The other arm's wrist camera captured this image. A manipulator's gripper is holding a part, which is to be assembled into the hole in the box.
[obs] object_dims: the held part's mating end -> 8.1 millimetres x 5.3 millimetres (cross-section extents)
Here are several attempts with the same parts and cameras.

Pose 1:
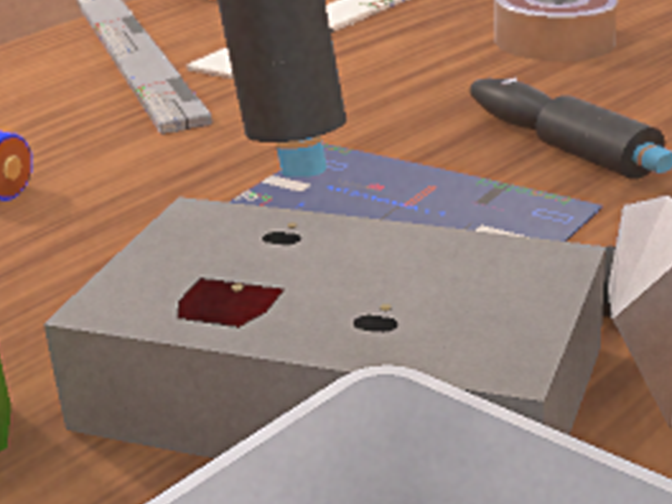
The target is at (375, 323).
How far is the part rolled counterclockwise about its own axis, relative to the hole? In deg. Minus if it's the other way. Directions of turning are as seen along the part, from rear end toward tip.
-1.5
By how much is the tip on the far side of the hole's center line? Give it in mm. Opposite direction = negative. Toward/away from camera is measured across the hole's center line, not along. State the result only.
+5.2
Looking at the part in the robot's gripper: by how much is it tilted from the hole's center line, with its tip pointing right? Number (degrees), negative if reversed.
+7.2

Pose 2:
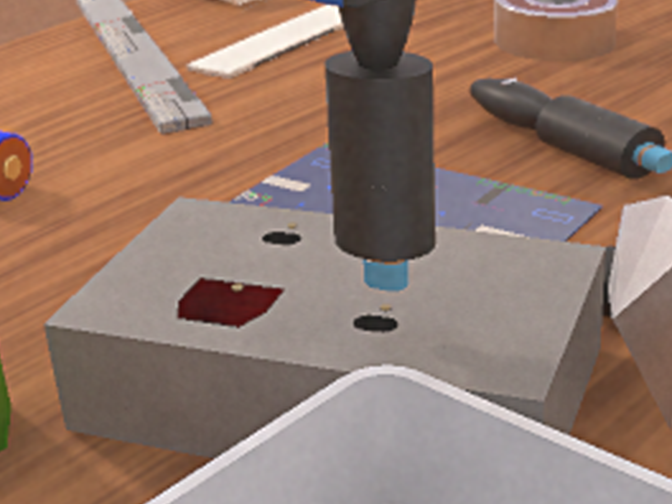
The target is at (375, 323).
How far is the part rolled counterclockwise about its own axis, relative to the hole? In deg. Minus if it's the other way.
-7.5
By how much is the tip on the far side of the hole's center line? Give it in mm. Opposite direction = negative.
-0.7
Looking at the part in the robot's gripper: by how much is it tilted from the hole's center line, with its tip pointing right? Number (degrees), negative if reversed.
0.0
